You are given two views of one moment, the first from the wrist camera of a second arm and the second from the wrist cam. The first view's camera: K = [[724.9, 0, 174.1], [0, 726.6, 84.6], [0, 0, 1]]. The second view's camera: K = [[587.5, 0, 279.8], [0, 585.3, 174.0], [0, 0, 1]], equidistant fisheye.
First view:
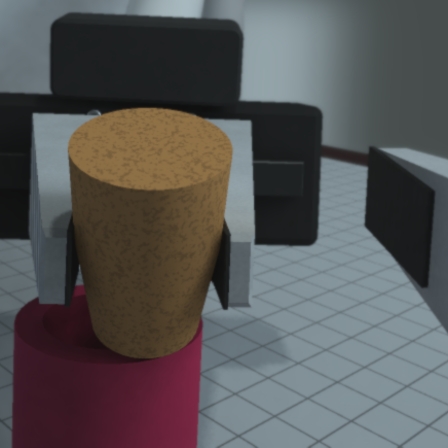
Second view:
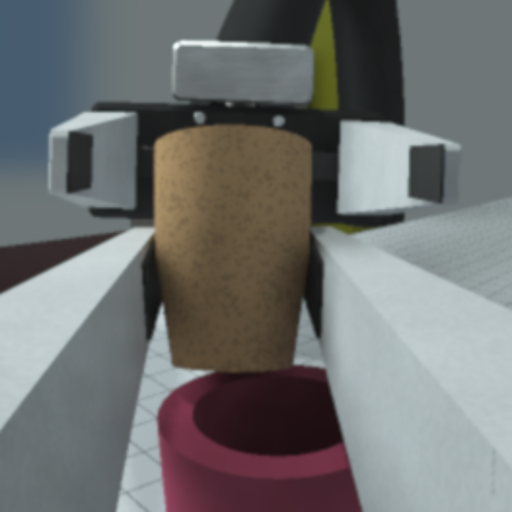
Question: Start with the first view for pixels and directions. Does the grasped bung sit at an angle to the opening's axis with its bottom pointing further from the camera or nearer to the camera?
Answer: Further
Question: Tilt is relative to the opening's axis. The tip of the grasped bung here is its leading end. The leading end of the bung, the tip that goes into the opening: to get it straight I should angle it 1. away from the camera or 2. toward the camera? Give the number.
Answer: 2
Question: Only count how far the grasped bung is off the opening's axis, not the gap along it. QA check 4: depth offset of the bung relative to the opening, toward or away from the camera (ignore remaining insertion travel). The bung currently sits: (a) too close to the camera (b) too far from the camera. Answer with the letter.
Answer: a
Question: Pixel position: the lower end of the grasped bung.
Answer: (145, 317)
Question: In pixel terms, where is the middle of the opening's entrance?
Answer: (109, 318)
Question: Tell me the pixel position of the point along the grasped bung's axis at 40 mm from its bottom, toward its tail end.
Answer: (150, 151)
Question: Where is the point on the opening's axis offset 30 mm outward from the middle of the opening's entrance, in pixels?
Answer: (114, 186)
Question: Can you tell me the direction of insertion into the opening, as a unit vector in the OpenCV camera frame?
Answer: [-0.04, 0.99, 0.11]
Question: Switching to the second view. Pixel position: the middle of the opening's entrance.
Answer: (278, 411)
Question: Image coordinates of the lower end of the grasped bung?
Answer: (232, 365)
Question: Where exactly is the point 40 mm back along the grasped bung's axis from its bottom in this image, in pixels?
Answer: (233, 155)
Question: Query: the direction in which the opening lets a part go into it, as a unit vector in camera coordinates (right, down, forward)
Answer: [0.00, 1.00, 0.09]
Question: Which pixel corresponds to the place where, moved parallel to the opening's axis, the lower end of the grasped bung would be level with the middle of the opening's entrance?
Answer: (233, 387)
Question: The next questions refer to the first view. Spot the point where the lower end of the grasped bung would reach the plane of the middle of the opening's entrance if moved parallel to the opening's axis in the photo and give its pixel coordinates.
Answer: (144, 339)
